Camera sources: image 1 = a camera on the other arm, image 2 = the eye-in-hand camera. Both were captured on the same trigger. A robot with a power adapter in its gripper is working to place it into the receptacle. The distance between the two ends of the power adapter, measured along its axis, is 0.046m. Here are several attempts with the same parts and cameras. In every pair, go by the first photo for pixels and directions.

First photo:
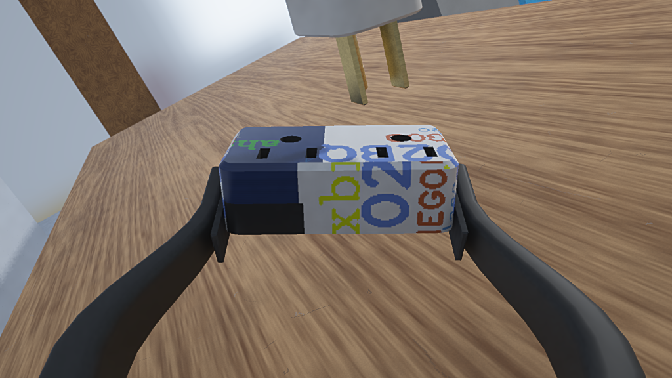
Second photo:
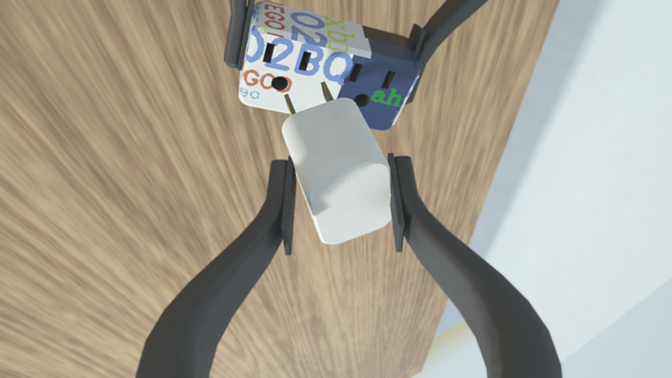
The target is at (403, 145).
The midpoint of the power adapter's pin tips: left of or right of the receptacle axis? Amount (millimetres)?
9.4 mm left
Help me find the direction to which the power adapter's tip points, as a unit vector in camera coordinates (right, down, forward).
[0.25, 0.88, 0.42]

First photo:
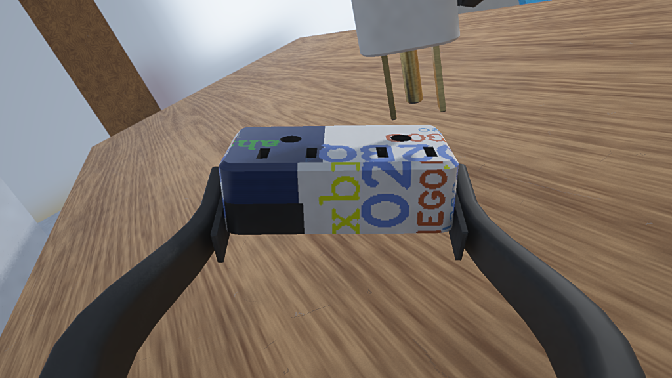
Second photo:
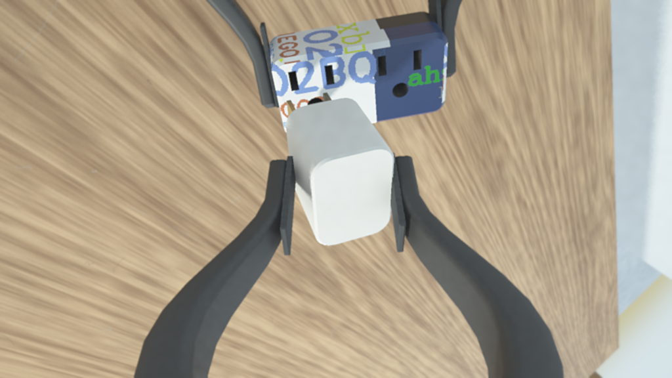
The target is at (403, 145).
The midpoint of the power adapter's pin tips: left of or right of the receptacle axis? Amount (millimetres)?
2.9 mm right
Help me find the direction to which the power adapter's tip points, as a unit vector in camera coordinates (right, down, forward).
[0.19, 0.89, 0.41]

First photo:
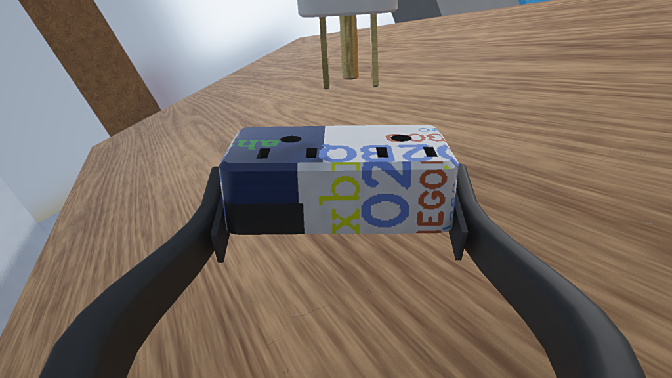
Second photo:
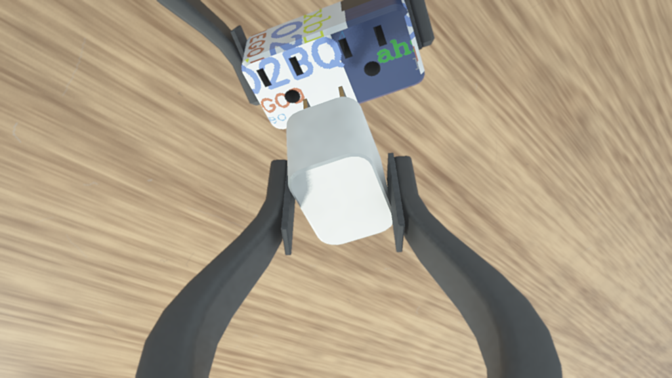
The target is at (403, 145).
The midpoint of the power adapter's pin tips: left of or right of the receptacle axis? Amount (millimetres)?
14.9 mm left
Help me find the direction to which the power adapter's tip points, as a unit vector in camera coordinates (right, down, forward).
[0.06, 0.92, 0.39]
